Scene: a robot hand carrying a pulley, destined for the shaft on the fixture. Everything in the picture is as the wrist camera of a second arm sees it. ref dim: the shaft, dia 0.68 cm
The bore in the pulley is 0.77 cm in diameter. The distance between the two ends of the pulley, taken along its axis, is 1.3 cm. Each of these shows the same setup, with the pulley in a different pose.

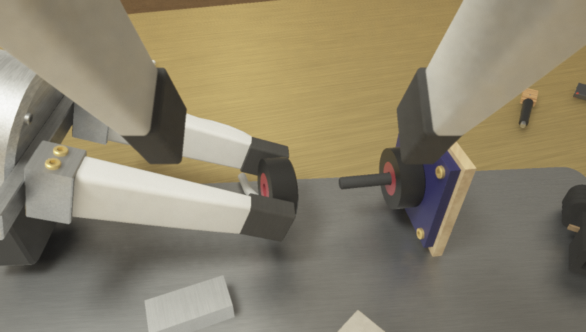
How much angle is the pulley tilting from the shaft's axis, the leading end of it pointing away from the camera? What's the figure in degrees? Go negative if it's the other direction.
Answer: 11

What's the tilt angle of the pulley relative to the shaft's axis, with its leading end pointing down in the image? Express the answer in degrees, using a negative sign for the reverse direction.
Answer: 0

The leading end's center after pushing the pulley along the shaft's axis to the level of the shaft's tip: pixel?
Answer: [339, 183]

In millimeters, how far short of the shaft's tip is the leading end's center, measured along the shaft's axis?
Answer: 27.9 mm

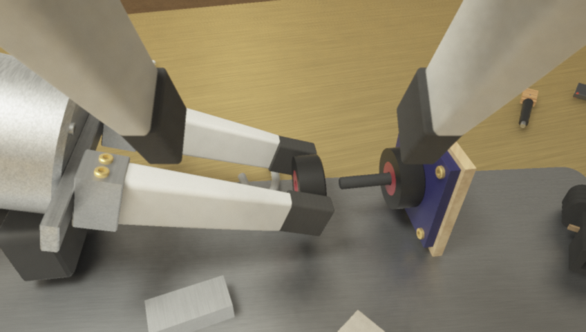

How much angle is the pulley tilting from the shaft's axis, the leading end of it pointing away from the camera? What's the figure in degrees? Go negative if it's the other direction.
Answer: 0

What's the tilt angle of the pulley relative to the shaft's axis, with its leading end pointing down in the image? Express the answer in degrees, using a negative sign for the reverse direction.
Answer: 0

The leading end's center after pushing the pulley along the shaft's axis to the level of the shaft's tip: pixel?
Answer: [339, 183]

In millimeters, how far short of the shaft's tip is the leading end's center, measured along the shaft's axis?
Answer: 10.7 mm

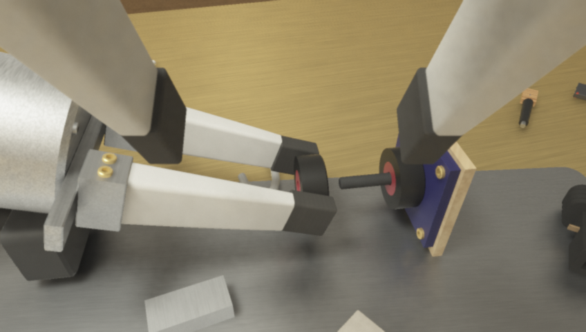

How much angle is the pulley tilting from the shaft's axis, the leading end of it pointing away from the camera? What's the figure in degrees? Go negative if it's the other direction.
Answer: 0

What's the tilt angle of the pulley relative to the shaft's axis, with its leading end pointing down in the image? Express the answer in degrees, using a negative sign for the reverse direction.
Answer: 0

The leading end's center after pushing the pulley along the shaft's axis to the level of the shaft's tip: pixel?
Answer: [339, 183]

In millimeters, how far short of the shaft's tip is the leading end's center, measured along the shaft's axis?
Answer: 9.4 mm

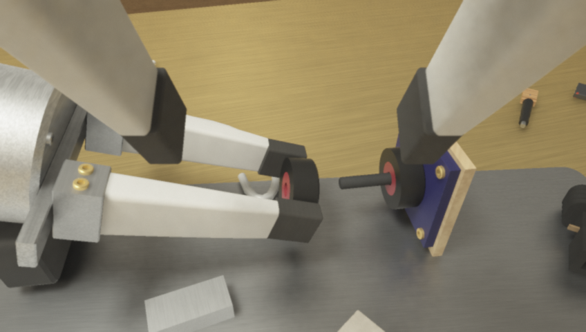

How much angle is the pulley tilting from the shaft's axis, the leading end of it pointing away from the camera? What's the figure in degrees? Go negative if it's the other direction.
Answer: 8

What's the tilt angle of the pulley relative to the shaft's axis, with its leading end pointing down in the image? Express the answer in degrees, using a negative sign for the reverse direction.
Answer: 7

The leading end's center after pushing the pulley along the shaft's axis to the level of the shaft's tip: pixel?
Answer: [341, 187]

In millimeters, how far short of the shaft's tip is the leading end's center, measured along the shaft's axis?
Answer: 16.9 mm

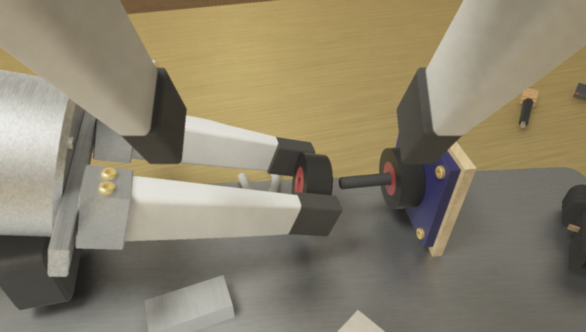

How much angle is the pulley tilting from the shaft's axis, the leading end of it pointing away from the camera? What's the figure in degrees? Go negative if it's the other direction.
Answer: 7

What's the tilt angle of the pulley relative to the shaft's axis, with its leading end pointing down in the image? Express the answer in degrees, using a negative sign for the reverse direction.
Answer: 10

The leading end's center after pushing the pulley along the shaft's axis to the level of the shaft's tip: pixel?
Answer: [340, 184]

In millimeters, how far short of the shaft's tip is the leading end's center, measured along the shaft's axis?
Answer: 9.7 mm

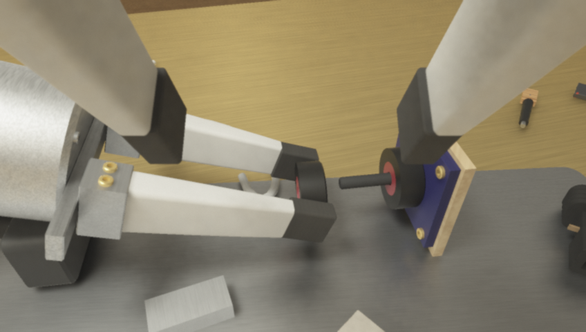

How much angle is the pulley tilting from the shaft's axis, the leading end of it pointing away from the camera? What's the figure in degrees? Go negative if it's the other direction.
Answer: -2

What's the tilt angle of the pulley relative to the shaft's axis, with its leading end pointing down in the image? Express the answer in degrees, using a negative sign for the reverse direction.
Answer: 1

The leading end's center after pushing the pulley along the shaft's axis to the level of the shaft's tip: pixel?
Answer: [340, 190]

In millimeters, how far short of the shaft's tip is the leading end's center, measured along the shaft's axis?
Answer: 9.7 mm

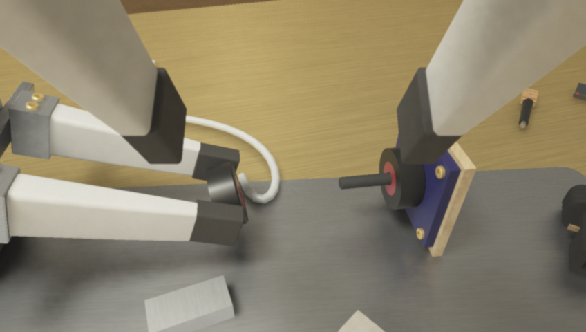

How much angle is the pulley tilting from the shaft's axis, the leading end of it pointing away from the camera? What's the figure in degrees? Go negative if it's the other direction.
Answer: -2

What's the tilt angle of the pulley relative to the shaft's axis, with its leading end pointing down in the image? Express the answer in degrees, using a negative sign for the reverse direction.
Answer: -11

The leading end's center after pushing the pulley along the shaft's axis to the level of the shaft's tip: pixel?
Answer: [339, 182]

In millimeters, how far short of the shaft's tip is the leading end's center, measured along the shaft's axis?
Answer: 54.1 mm
